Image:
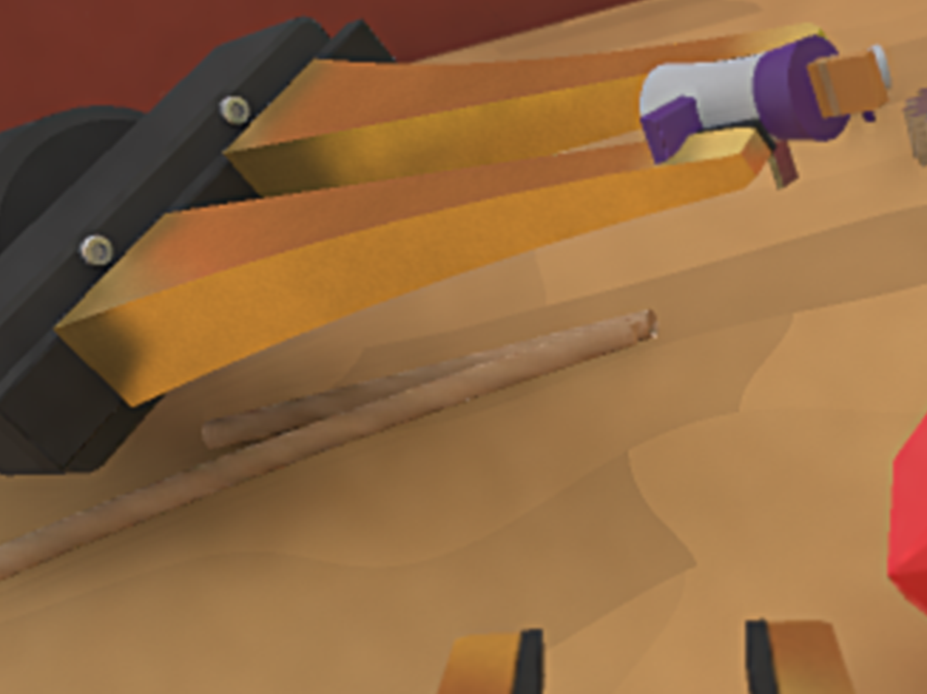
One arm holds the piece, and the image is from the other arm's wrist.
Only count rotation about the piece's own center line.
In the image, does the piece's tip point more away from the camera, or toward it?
Toward

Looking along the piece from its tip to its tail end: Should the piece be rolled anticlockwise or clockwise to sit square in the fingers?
Anticlockwise
